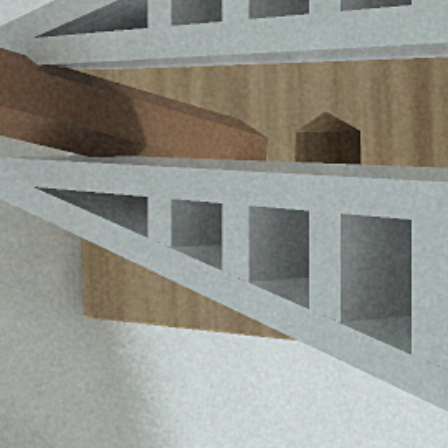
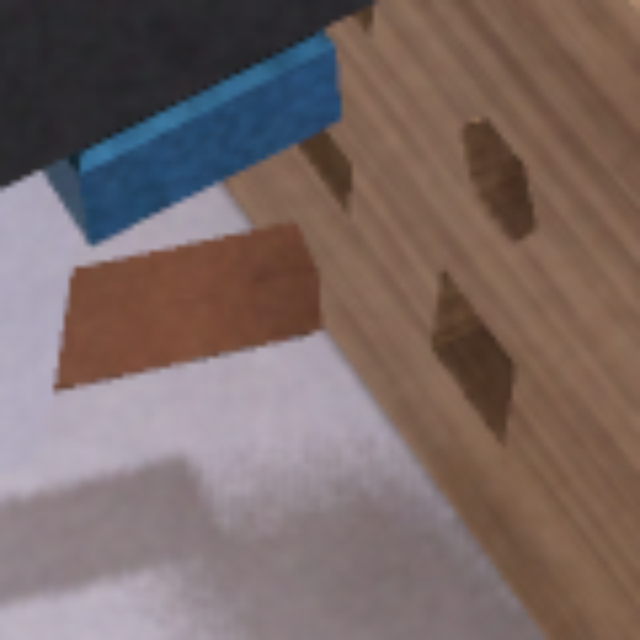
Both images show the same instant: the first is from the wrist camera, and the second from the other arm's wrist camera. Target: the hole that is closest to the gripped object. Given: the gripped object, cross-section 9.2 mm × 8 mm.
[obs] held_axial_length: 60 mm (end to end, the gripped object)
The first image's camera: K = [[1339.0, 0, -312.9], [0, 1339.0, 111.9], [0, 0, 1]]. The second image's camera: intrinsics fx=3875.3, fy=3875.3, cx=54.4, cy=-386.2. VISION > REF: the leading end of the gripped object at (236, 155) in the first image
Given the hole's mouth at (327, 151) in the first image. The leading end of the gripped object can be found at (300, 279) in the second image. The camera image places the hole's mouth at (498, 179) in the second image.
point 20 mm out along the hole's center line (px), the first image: (235, 155)
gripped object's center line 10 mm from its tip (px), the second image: (171, 307)
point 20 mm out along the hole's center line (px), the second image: (264, 277)
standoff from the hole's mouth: 16.9 mm
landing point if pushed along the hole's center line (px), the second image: (496, 196)
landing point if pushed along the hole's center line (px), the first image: (313, 152)
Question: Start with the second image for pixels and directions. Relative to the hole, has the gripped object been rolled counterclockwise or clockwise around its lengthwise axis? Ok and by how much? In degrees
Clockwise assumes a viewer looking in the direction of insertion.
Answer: clockwise, 2°
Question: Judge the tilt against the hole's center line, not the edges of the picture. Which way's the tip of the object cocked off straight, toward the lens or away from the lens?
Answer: Toward
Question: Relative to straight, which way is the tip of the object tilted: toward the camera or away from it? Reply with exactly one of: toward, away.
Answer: toward
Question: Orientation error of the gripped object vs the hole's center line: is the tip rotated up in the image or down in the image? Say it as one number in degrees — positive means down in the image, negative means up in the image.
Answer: 10
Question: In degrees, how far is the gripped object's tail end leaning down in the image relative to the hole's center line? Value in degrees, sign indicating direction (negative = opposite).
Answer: -10
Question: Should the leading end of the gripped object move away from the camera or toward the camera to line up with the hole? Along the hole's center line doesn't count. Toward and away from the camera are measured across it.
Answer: toward
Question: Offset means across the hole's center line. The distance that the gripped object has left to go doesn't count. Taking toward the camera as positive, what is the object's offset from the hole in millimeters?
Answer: -1.5 mm
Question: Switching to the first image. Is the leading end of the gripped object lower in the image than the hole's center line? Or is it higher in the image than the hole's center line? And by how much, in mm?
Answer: 0.0 mm
